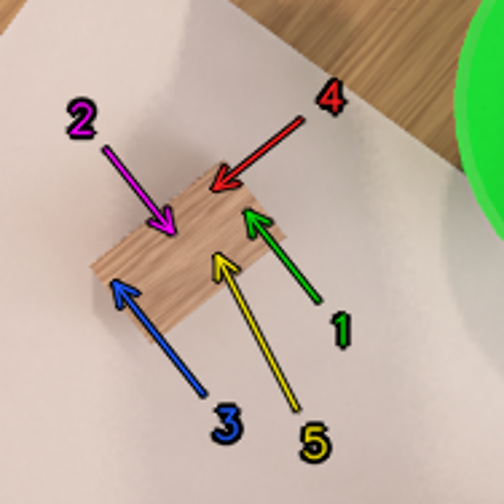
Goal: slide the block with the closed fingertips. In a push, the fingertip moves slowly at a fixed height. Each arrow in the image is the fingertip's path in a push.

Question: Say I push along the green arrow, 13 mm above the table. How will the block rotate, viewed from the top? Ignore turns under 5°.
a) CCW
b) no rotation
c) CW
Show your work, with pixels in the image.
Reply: The push goes from (318, 300) to (247, 212).
In the image, it goes mostly up.
The center of mass is at (186, 250).
The push's line passes right of the center of mass.
Pushing up, right of the center of mass, turns it counterclockwise.
Answer: a
